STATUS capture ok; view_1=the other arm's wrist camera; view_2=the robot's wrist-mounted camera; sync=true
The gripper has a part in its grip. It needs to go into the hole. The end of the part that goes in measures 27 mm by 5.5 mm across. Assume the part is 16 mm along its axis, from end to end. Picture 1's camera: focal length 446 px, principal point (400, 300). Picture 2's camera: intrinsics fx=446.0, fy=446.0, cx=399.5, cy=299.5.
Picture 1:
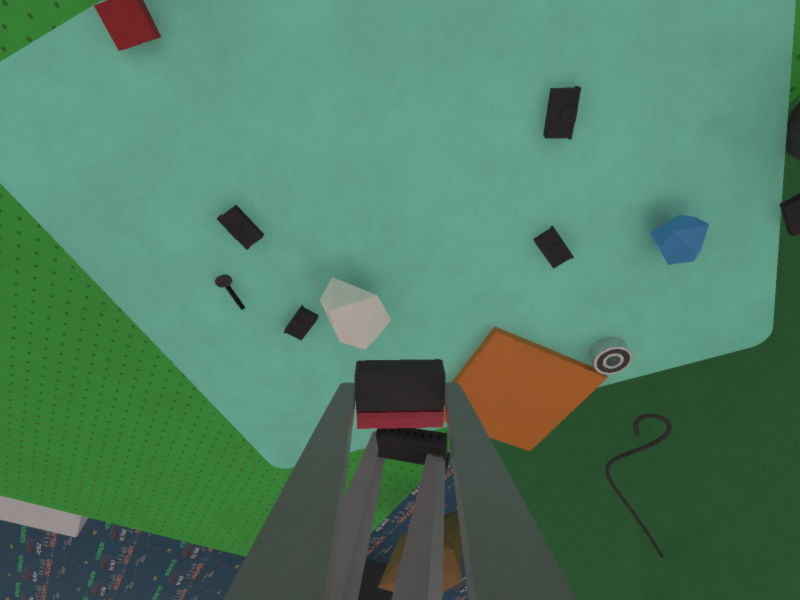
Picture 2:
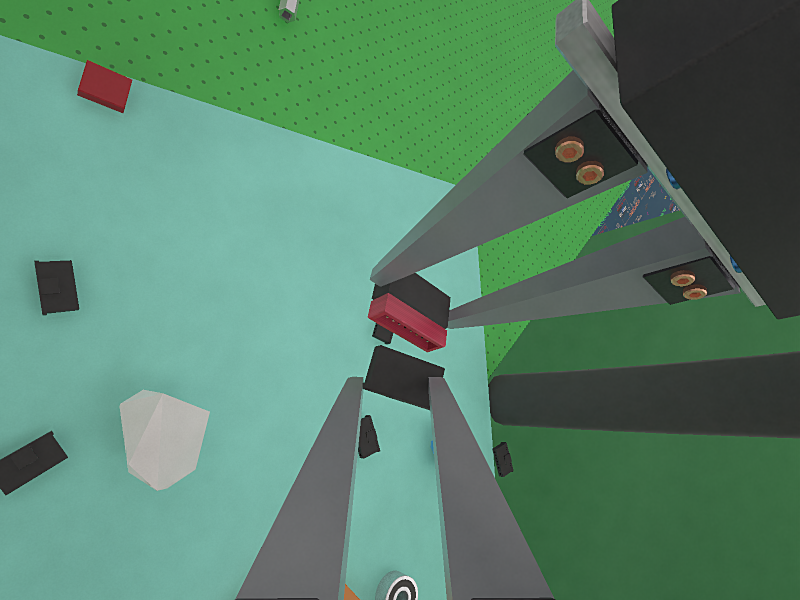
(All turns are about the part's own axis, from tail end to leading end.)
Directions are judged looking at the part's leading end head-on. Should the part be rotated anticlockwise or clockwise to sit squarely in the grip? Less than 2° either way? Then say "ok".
clockwise

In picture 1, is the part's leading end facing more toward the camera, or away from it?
toward
